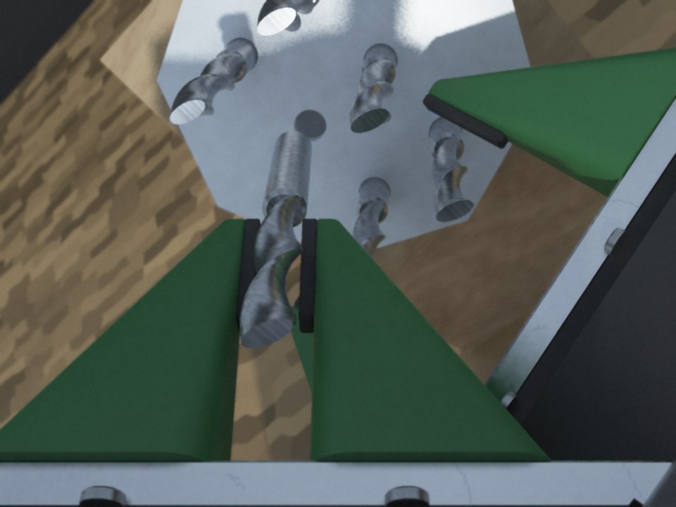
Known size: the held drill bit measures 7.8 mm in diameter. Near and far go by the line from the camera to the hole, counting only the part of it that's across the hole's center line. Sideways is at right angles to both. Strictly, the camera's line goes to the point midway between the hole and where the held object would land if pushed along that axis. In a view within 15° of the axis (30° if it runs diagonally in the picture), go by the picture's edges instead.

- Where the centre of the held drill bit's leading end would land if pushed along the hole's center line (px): (314, 99)
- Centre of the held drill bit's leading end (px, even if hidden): (293, 147)
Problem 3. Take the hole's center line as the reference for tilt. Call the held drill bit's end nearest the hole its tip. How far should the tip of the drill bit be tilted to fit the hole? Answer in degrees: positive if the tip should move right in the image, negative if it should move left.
+6°
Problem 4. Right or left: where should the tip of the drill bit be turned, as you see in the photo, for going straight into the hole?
right
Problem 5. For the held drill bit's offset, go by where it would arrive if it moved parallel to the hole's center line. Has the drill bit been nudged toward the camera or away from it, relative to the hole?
Toward it
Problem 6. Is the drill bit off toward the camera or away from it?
toward
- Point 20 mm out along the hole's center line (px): (299, 151)
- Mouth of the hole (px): (310, 125)
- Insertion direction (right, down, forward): [0.09, -0.45, 0.89]
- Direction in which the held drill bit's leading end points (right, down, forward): [0.00, -0.49, 0.87]
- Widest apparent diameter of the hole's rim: 33 px
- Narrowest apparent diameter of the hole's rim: 31 px
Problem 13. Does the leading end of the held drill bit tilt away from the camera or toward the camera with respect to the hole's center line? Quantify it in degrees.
0°
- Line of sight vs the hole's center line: 19°
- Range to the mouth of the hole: 19.6 cm
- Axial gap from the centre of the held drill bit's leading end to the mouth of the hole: 37 mm
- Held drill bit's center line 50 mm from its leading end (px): (275, 270)
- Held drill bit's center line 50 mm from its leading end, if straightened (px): (245, 256)
